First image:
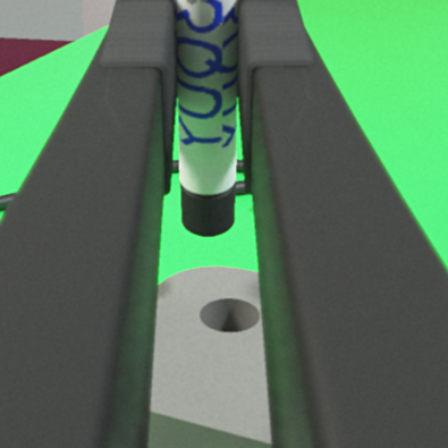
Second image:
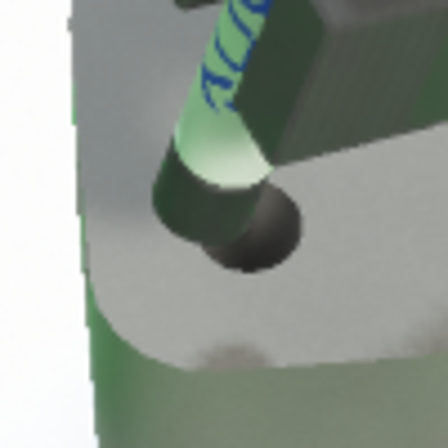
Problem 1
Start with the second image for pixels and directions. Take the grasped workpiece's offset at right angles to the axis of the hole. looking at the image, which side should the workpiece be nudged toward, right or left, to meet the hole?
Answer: right

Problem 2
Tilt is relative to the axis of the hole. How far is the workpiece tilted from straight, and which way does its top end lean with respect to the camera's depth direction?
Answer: 7 degrees, top end away from the camera

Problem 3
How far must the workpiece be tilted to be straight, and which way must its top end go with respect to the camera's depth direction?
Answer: 7 degrees, top end toward the camera

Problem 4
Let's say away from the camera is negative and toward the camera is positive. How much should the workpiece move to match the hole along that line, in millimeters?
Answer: -6 mm

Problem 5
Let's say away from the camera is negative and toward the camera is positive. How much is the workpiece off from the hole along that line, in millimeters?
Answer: +6 mm

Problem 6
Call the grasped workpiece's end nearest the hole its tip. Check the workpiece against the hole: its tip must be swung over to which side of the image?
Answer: Right
